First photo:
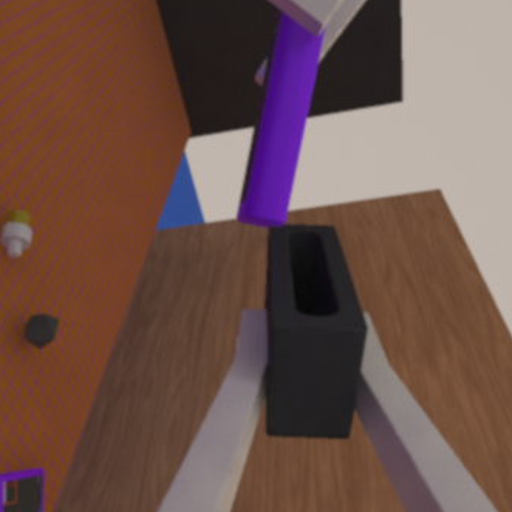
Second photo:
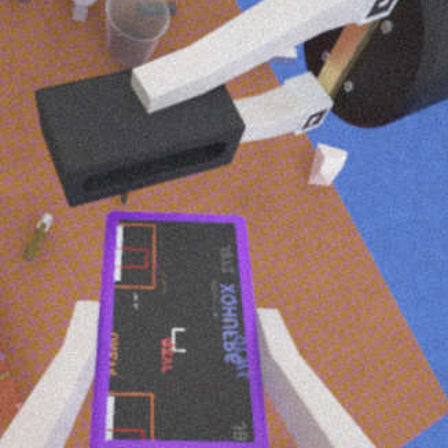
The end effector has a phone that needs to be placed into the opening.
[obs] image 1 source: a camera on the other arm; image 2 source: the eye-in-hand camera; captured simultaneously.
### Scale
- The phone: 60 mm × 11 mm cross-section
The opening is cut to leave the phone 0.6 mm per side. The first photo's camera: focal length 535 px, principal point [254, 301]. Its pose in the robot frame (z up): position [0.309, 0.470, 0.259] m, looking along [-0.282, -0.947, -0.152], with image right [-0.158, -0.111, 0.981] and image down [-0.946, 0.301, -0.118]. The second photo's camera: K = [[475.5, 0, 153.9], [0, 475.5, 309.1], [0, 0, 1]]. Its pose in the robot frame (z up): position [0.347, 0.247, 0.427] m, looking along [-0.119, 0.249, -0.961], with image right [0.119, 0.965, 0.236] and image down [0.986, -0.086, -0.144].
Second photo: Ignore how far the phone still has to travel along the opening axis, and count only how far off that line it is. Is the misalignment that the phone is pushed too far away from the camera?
Yes
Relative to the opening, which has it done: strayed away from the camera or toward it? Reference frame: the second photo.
away
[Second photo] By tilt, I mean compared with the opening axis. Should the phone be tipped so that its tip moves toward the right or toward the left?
Its tip should move toward the left.
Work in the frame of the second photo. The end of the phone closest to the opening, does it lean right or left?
It leans right.
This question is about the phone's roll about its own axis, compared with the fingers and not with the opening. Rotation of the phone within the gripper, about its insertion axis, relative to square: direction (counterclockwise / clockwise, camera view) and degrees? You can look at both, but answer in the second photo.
counterclockwise, 2°
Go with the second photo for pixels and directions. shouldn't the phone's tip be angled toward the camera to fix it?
yes
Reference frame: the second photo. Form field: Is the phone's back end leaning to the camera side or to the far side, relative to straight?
The back end leans 17° to the camera side.
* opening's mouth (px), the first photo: [309, 266]
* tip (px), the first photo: [256, 223]
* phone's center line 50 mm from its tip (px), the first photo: [290, 52]
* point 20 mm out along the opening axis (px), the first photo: [315, 207]
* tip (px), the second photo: [175, 219]
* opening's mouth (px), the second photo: [156, 168]
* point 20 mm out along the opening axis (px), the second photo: [174, 209]
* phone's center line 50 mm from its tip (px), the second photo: [177, 323]
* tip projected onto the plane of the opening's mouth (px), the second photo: [162, 189]
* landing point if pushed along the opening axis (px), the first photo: [254, 271]
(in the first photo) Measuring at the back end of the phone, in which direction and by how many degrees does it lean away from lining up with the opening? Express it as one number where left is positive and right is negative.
-8°
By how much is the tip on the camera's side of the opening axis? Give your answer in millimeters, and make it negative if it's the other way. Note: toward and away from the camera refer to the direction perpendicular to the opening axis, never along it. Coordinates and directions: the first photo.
6.0
